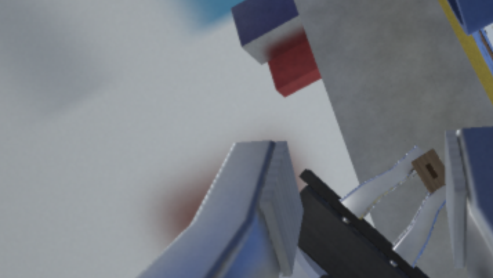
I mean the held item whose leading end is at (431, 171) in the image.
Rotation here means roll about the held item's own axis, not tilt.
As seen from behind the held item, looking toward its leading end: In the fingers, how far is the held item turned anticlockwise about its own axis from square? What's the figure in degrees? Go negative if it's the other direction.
17
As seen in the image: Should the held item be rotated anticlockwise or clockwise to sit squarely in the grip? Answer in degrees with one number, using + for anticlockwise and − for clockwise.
17
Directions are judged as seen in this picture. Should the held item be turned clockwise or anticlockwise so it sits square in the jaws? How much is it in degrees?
Anticlockwise, 17°
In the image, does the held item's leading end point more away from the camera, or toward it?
Toward
